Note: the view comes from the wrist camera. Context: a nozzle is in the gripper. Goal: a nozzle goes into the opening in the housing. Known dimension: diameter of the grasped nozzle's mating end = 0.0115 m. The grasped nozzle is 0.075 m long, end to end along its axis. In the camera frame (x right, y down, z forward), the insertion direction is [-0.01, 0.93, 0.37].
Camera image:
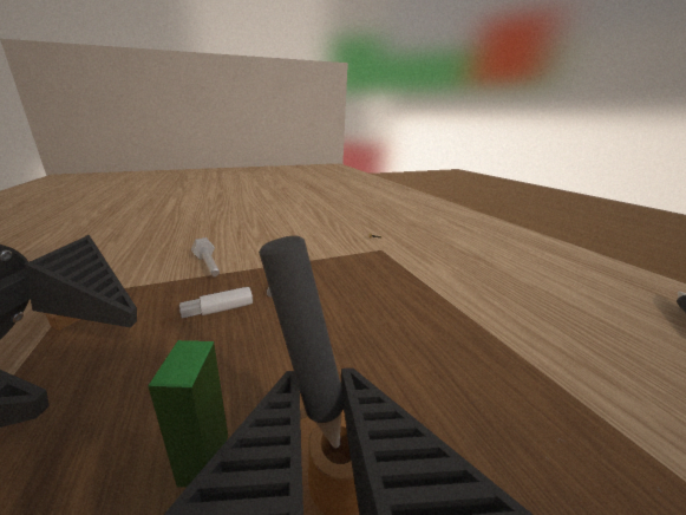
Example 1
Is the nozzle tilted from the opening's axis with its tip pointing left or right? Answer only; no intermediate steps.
Right

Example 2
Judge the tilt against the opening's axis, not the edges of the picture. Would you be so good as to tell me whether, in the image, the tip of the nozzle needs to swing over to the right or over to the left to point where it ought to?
It needs to swing 15° over to the left.

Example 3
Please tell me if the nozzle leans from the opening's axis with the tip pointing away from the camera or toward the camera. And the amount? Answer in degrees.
5 degrees toward

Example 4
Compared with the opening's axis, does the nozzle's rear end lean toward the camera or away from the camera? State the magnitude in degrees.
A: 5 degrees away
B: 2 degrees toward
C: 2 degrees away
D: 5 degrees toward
A

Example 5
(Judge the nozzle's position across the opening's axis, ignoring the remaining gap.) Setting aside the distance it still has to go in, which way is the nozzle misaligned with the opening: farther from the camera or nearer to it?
Nearer

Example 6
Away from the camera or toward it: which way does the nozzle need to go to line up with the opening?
away

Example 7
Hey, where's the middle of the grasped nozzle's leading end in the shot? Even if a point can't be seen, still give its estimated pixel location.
(336, 444)

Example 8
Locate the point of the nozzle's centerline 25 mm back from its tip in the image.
(320, 386)

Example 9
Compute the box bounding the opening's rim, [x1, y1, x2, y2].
[320, 425, 357, 464]

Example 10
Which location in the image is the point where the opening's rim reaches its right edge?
(357, 446)

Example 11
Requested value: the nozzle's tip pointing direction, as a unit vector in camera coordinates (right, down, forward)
[0.23, 0.94, 0.24]

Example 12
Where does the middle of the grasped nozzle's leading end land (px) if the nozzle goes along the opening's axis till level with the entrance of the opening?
(335, 455)

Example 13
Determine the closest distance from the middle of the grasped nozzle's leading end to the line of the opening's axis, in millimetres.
4
